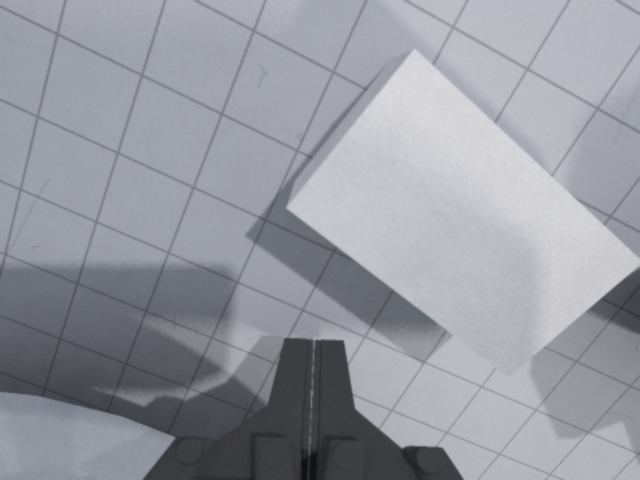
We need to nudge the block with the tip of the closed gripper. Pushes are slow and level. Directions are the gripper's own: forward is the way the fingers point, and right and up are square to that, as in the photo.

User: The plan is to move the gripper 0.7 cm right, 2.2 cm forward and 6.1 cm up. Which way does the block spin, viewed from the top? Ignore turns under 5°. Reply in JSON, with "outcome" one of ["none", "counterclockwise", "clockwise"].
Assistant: {"outcome": "clockwise"}
